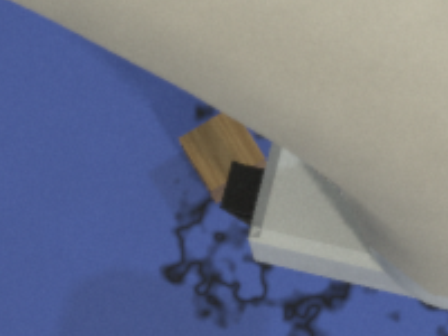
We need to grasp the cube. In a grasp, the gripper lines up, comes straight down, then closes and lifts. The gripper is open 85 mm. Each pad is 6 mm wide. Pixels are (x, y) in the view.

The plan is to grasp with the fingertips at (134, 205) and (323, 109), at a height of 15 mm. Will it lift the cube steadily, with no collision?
Yes.
